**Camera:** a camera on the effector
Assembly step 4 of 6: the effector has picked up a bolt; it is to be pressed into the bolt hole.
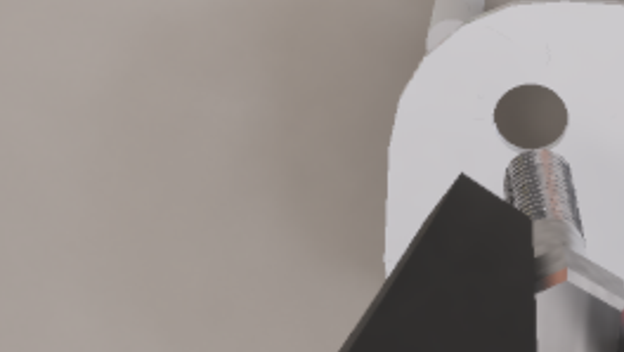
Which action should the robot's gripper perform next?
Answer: Tilt the bolt's rear end 4° left and 3° towards the camera, pivoting on its tip. Shift the bolt 0.8 mm left and 2.4 mm away from the camera. Then push it straight in.
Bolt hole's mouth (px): (530, 119)
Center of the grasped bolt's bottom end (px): (537, 178)
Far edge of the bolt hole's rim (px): (529, 154)
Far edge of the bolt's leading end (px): (536, 209)
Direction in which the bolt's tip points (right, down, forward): [-0.08, -0.38, 0.92]
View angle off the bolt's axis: 25°
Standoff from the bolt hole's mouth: 20.9 mm
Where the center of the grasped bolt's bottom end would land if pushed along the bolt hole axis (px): (539, 96)
